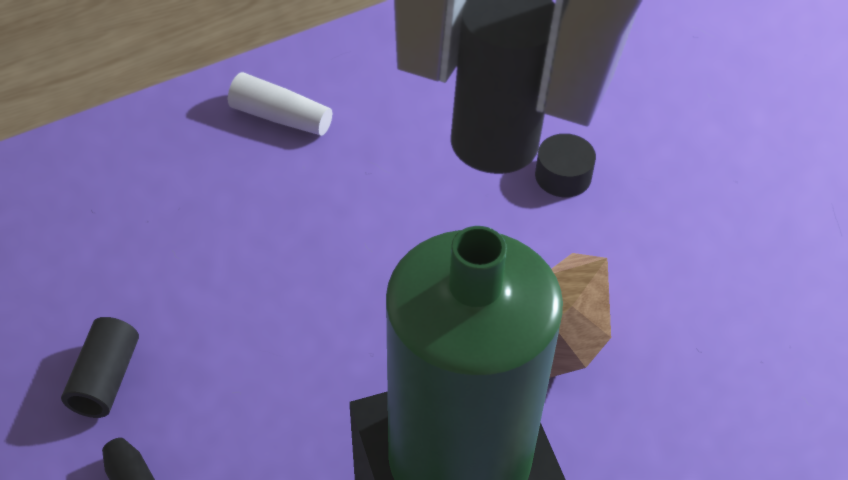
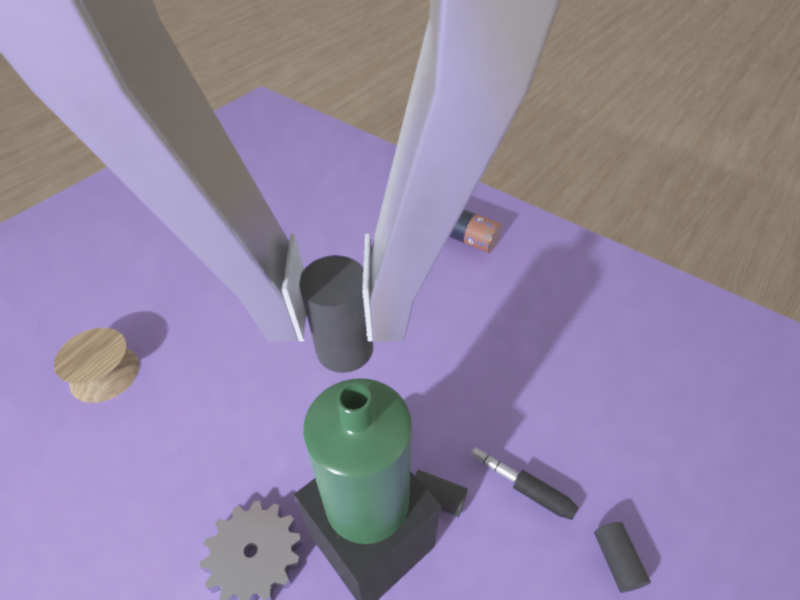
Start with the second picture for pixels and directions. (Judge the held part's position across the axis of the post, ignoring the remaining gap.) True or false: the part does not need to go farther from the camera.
False
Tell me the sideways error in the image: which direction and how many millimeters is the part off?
Left, 1 mm
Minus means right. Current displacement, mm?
1 mm
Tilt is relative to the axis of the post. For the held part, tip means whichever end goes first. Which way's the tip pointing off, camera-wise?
Away from the camera.
